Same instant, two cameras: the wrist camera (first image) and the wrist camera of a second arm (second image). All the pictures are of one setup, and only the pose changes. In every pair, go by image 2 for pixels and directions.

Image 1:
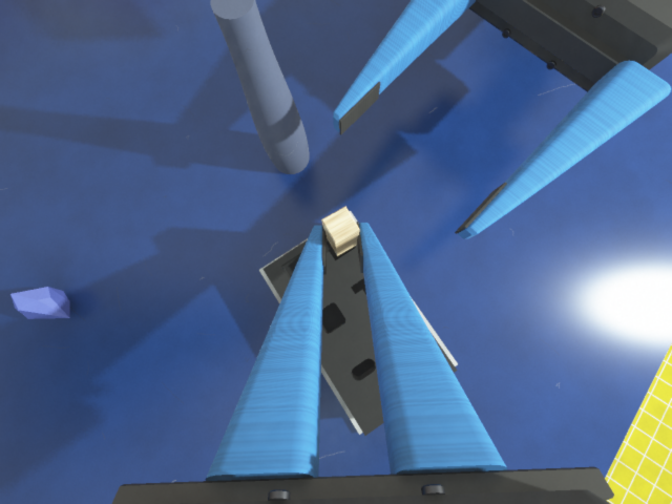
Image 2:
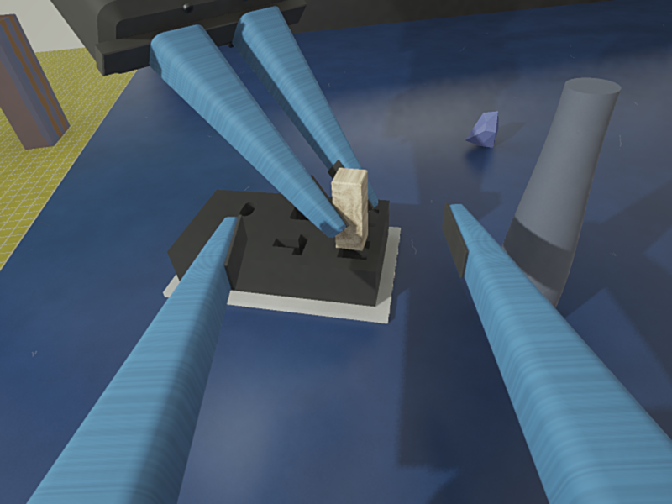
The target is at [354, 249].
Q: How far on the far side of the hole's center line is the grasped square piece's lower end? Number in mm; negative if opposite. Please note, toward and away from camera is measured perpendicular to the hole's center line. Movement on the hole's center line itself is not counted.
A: -2
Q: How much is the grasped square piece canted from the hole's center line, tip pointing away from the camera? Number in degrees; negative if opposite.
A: 0
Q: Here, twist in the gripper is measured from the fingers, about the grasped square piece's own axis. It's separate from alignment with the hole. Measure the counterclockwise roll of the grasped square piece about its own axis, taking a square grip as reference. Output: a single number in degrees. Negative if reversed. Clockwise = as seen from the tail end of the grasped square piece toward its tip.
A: 27
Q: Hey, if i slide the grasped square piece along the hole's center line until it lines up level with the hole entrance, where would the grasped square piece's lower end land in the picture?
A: [352, 250]
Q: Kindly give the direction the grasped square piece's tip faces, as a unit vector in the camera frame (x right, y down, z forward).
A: [0.06, 0.77, 0.64]
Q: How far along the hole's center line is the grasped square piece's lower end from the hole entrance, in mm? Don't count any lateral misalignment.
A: 7 mm

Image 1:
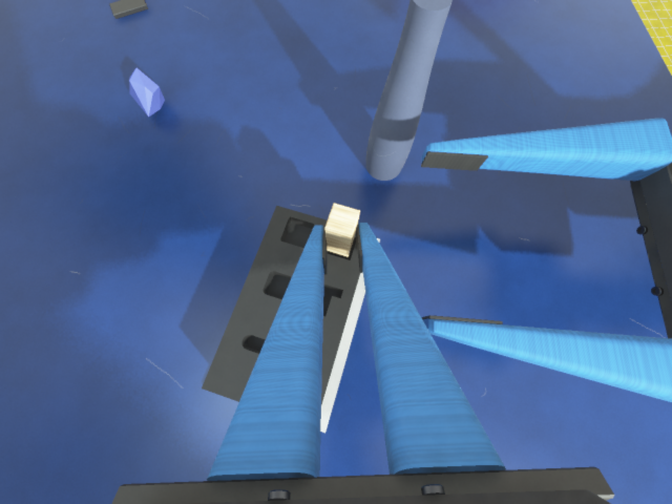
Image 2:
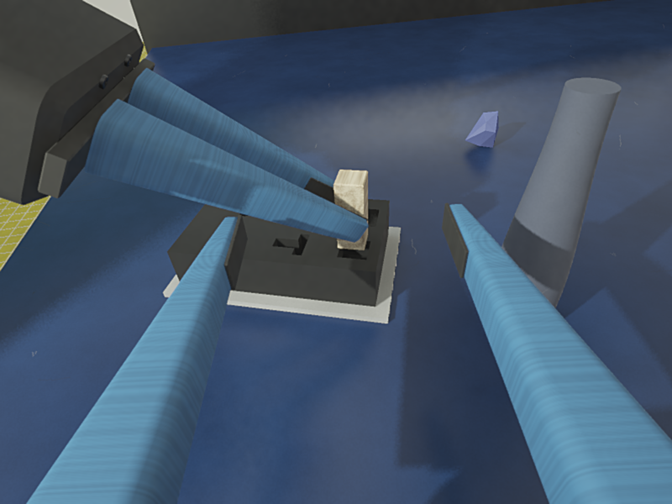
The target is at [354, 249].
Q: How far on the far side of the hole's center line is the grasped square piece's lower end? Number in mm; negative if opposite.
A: 1
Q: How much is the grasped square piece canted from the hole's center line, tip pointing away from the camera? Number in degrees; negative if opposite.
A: 0
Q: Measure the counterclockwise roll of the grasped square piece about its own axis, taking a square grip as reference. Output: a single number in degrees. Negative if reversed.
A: -20
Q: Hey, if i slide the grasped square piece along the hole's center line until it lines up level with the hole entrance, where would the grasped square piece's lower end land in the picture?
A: [353, 247]
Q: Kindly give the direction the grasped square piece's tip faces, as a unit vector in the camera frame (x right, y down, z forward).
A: [0.05, 0.76, 0.65]
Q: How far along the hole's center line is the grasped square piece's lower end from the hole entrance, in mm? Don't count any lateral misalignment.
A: 5 mm

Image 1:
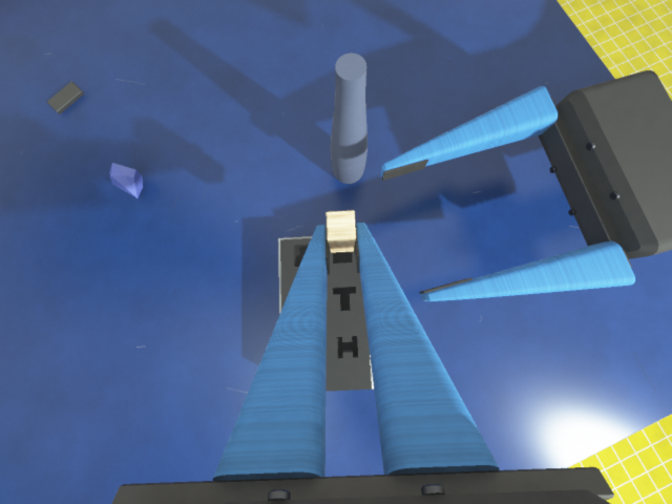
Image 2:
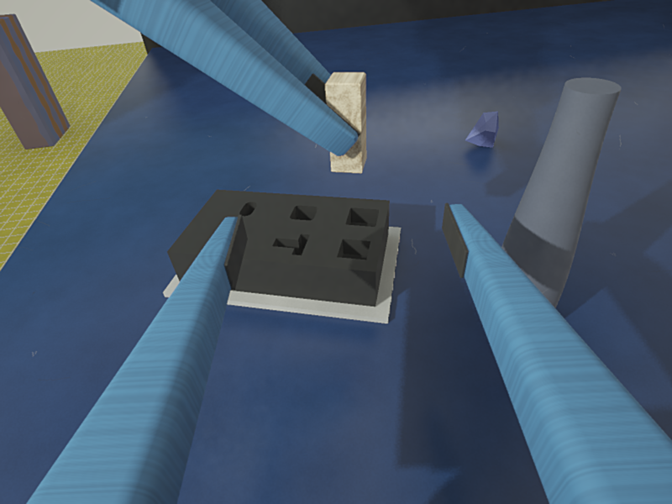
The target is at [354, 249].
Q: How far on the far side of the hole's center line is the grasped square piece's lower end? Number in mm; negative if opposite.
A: 0
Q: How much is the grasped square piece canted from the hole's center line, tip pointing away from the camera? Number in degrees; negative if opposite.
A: 0
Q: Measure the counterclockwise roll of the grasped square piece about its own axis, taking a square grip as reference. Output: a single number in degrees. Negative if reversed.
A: 0
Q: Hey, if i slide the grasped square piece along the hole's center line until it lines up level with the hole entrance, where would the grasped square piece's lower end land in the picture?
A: [352, 248]
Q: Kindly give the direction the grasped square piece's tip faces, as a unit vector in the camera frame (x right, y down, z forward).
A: [0.06, 0.77, 0.64]
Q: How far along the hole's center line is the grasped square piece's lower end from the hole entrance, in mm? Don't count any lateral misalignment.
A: 52 mm

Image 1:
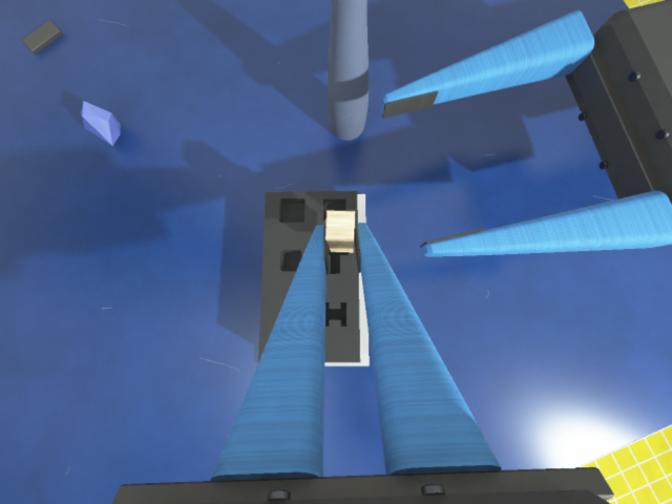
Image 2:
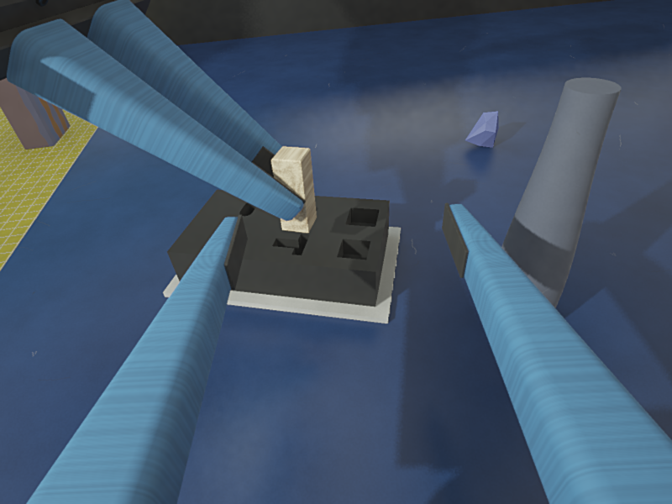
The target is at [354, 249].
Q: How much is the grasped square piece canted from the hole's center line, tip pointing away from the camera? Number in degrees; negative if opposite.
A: -1
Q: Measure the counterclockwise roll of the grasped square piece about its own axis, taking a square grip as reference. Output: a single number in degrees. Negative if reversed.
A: -6
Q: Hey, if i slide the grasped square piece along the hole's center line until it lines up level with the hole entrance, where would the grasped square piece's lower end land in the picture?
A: [303, 251]
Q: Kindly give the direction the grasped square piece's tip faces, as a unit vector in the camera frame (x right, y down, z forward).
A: [0.05, 0.78, 0.62]
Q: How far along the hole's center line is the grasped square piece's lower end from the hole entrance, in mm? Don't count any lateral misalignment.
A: 19 mm
